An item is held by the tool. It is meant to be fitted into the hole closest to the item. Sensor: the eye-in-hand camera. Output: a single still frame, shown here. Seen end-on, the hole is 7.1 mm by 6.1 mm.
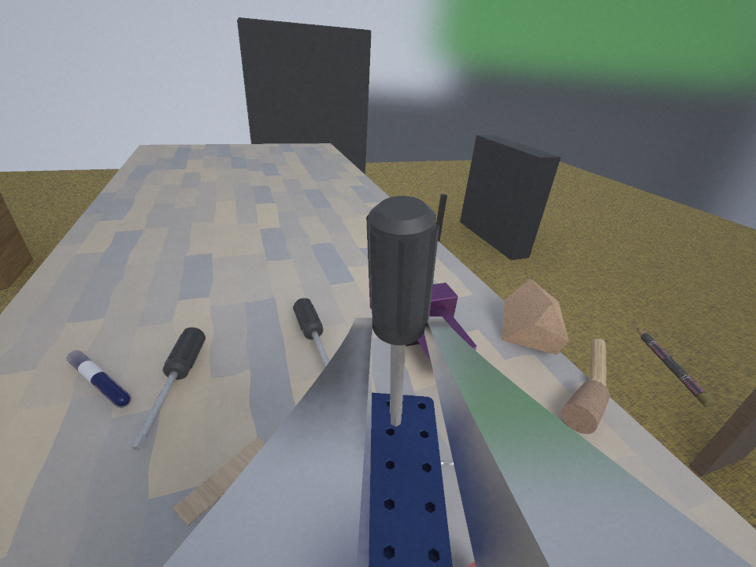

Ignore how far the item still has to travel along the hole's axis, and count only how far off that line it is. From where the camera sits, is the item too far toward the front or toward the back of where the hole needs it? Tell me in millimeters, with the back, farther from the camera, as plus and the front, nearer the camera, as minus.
+1.5 mm
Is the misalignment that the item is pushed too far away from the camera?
Yes
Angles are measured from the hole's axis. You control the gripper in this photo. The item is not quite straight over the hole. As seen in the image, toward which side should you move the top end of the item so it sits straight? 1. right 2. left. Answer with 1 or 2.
1
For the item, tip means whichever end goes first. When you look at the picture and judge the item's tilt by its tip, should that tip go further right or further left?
The tip should go further left.
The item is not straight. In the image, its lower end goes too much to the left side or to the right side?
right
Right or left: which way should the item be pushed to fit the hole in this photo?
It should be pushed to the right.
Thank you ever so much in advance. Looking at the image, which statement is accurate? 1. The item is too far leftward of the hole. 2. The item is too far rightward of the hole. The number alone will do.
1
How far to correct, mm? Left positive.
-3.3 mm
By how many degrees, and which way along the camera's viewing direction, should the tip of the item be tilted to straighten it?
10° toward the camera
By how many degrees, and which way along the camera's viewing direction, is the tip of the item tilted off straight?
10° away from the camera
